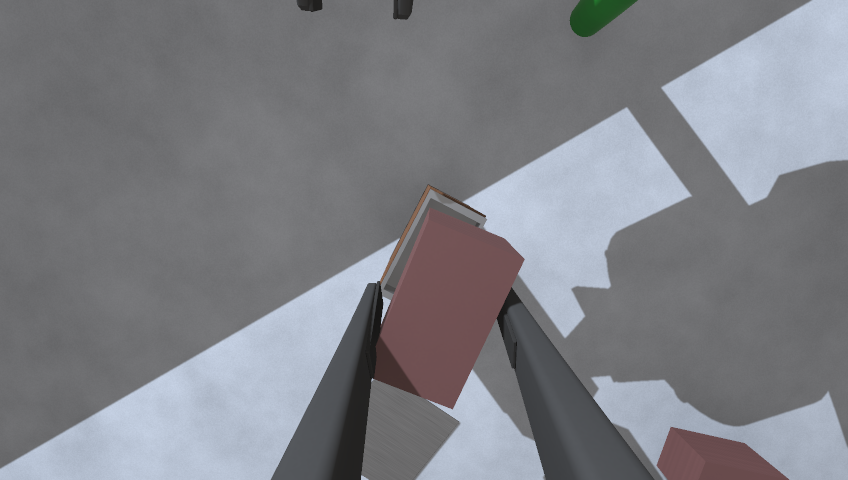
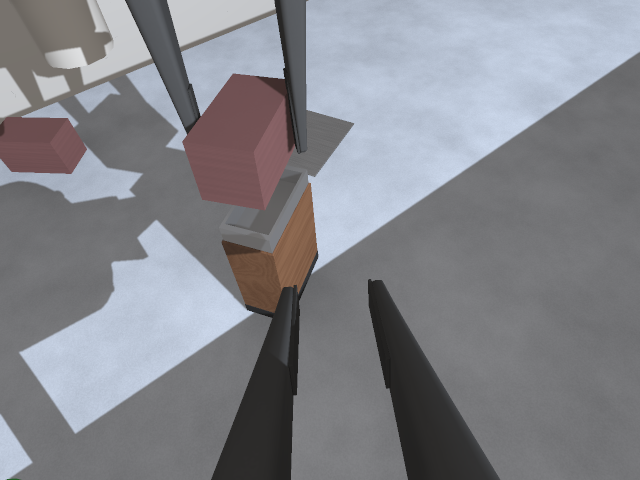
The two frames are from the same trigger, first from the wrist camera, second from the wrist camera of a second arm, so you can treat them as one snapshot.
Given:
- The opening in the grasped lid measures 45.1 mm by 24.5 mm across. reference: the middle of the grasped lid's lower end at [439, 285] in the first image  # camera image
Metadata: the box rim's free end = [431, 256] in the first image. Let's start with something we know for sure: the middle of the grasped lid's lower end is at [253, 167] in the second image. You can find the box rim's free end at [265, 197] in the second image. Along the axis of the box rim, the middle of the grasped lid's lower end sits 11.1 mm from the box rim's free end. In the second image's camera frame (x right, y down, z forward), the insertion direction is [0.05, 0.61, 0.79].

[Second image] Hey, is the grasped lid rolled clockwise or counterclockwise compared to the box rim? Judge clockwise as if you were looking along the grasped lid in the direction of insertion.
counterclockwise

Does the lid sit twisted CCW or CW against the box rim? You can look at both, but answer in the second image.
It sits twisted 5° CCW.

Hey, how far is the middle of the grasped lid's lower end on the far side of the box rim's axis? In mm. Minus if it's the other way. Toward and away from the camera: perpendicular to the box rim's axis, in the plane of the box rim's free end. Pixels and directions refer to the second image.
8.2

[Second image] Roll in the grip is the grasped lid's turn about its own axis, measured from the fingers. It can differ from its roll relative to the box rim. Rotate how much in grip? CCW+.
+27°

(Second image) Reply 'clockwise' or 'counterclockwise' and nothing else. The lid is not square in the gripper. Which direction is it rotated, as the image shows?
clockwise

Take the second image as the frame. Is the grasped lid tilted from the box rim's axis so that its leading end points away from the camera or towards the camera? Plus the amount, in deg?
towards, 2 degrees

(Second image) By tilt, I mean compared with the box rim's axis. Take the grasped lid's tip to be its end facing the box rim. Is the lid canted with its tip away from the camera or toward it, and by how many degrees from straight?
Tip toward the camera, 2°
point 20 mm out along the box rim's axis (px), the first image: [432, 269]
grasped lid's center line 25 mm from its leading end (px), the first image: [440, 313]
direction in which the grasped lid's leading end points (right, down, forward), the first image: [0.02, -0.19, 0.98]
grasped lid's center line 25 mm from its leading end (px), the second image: [244, 118]
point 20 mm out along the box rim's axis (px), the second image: [257, 163]
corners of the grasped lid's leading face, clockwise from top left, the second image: [244, 131], [299, 138], [265, 210], [202, 200]
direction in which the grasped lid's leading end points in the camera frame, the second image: [0.04, 0.64, 0.77]
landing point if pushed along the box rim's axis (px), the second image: [258, 185]
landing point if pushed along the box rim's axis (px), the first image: [438, 277]
